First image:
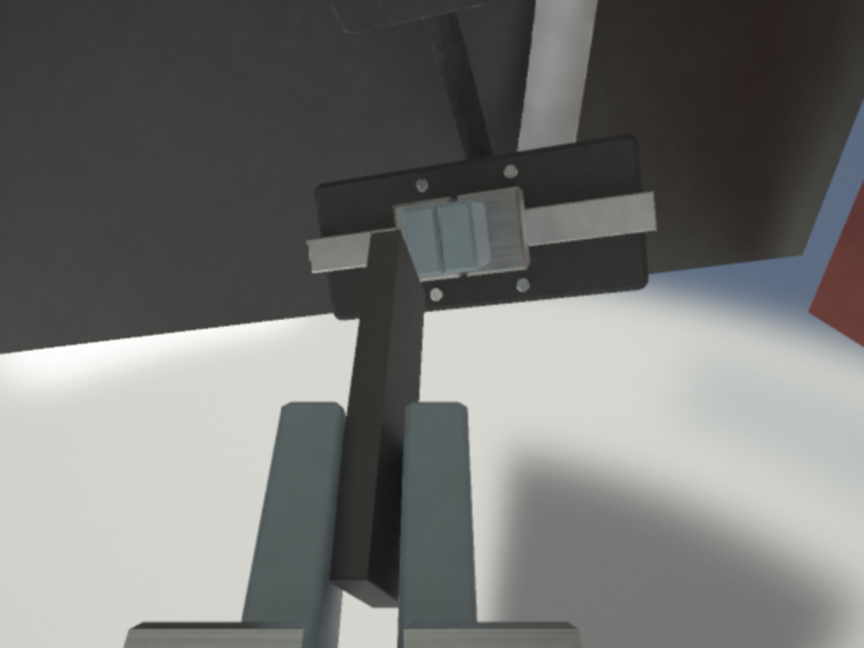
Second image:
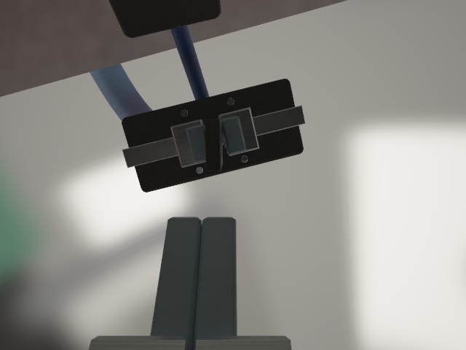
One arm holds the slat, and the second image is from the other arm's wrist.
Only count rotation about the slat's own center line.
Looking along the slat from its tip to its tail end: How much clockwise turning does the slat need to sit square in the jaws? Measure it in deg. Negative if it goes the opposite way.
-13

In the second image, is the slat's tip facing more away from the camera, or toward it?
Toward

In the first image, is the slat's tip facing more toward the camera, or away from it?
Away
